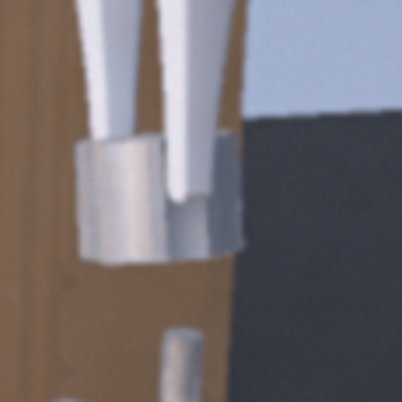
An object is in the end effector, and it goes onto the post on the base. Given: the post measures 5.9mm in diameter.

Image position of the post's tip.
(183, 333)

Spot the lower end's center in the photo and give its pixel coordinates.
(161, 254)

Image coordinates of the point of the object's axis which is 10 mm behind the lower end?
(158, 187)

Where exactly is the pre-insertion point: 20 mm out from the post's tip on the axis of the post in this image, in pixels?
(190, 203)

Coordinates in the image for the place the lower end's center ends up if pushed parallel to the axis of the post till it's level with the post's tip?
(157, 332)

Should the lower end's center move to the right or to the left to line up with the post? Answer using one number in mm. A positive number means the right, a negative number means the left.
3.8

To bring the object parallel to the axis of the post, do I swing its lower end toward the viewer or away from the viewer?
Away

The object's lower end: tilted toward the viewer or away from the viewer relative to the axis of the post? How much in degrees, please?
7° toward

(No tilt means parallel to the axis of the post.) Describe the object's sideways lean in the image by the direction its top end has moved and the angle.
Left, 6°
